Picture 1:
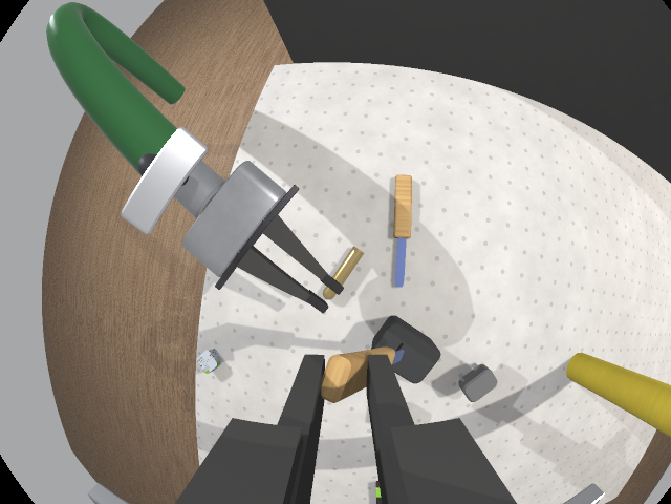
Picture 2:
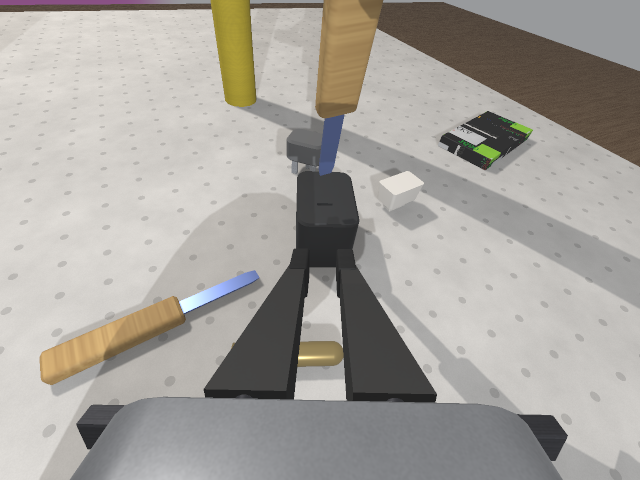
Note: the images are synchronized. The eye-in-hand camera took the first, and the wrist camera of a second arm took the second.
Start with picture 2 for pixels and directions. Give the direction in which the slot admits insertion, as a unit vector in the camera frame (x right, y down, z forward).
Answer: [-0.08, 0.67, 0.74]
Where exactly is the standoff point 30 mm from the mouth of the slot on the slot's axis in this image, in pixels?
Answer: (328, 173)
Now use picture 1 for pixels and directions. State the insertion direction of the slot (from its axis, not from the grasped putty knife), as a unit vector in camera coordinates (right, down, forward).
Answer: [0.15, 0.11, 0.98]
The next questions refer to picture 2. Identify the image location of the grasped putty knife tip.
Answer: (325, 173)
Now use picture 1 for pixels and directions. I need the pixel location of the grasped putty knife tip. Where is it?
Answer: (402, 354)
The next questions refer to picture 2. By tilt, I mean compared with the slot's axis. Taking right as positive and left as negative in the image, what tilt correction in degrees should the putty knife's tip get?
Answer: 2°
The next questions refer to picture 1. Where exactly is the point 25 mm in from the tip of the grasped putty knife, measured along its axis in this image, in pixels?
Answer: (396, 356)
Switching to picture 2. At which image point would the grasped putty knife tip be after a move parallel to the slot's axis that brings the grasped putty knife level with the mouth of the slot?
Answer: (321, 204)
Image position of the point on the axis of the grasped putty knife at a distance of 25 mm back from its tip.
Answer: (328, 152)
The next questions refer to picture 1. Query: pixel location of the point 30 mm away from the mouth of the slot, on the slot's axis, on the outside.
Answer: (401, 356)
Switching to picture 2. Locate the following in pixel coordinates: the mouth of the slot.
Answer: (324, 204)
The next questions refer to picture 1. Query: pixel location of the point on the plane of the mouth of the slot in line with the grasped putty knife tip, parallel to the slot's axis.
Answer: (400, 346)
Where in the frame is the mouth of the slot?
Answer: (399, 347)
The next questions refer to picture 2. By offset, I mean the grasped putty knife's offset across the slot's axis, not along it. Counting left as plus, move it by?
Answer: -2.3 mm
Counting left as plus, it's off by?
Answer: 2.3 mm
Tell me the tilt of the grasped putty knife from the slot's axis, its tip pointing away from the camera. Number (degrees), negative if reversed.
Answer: +21
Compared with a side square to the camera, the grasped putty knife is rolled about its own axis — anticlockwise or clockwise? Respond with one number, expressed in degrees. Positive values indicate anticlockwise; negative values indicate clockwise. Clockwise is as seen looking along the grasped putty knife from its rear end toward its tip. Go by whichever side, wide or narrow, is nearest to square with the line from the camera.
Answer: +28
